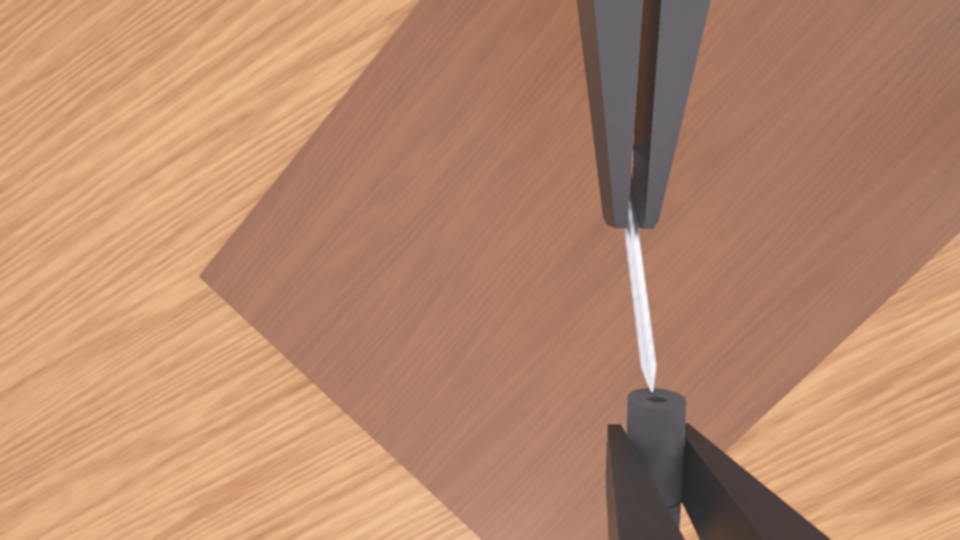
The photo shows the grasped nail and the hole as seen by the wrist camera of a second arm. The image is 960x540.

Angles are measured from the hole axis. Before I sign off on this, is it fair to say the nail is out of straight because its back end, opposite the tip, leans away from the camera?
Yes
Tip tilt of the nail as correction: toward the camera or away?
As correction, the tip should be tilted 31° away from the camera.
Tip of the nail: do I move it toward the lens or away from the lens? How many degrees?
Away from the lens, 31°
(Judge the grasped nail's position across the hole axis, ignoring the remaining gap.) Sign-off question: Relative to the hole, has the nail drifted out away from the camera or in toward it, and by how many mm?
Out away from the camera, 2.8 mm
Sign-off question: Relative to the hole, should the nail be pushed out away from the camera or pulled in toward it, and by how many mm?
In toward the camera, 2.8 mm
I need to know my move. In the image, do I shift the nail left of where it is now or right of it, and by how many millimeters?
Right of it, 1.0 mm
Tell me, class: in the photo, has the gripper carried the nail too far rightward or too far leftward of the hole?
It has carried it too far leftward.
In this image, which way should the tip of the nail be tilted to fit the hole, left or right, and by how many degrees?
Left, 9 degrees
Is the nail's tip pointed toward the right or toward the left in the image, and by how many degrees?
Toward the right, 9°
